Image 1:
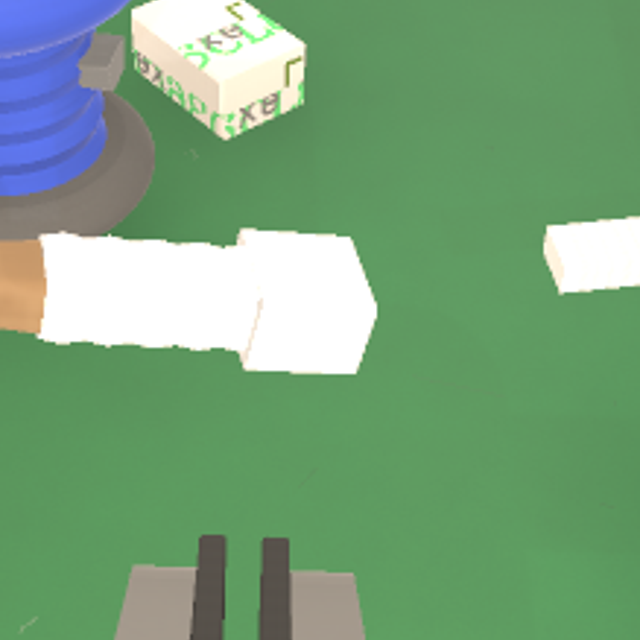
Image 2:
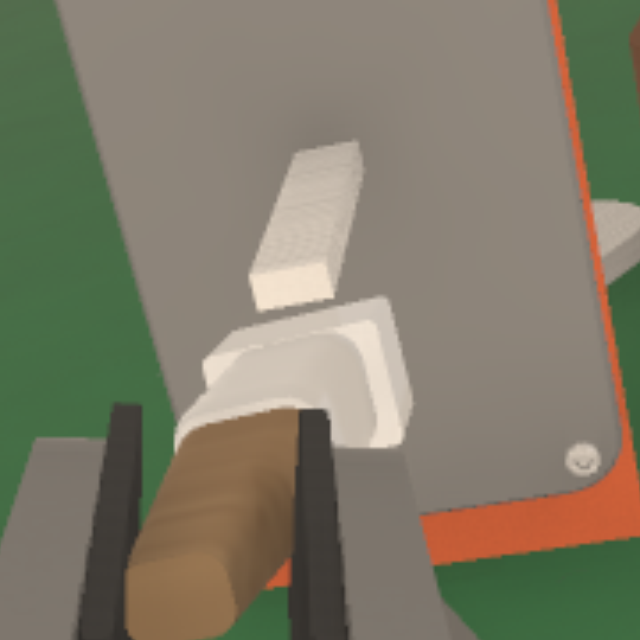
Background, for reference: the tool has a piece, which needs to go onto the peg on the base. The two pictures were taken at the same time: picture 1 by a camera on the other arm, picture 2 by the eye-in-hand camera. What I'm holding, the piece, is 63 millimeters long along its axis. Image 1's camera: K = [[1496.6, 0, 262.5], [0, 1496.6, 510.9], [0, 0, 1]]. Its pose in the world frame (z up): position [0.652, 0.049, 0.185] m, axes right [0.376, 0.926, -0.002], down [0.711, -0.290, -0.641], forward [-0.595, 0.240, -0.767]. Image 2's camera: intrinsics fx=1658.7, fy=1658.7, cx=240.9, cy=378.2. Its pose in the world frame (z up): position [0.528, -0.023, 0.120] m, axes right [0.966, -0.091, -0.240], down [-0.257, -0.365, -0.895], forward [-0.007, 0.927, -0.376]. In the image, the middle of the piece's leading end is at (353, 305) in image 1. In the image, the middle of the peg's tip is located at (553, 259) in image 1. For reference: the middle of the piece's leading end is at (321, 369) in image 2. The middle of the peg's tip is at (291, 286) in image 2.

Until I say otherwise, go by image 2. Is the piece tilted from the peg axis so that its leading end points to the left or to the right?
right
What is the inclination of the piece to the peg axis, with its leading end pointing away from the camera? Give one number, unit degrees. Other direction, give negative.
13
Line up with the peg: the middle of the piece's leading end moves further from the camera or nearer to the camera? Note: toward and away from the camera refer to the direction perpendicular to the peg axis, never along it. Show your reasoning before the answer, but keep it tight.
Image 2: leading end at (321, 369), peg at (291, 286)
Image 1: leading end at (353, 305), peg at (553, 259)
Let g be the gap along the axis, d the offset away from image 2's camera, and s the offset to the right in image 2
s ≈ 4.7 mm
In image 2 it looks 6.0 mm out along the axis: 0.38 g + 0.92 d - 0.03 s = 6.0
In image 1 it looks 23.4 mm out along the axis: 0.96 g + 0.28 d - 0.11 s = 23.4
Solving: g = 26.1 mm, d = -4.1 mm
So: further
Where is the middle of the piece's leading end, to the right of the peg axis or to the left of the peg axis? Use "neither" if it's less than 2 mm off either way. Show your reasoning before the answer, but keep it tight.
Leading end at (321, 369), peg at (291, 286)
Gap along the axis ≈ 26.2 mm
Pushed straight on, it lands at (346, 261)
Its miss has a component of 47.1 px to the right
Scale that way ≈ 9.95 px/mm
Offset = 47.1 / 9.95 = 4.7 mm
So: right
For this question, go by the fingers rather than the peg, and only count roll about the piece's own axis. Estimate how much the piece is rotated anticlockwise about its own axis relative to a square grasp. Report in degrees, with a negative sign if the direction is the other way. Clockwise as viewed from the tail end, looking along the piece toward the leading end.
17
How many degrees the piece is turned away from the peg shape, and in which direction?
3° counterclockwise
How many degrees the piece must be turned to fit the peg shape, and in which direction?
3° clockwise
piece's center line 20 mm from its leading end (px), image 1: (188, 295)
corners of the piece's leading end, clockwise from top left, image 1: (350, 234), (379, 310), (355, 377), (329, 301)
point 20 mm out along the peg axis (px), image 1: (393, 276)
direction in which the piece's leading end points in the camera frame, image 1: [0.96, 0.02, 0.29]
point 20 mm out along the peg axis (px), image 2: (266, 367)
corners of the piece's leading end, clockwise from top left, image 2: (229, 331), (387, 294), (415, 407), (257, 442)
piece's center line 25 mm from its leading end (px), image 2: (281, 432)
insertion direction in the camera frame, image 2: [0.14, -0.42, 0.90]
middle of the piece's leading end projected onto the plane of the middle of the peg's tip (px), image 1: (569, 283)
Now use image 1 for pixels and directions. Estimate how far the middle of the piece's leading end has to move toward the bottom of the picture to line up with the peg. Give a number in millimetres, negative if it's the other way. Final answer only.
-3.0
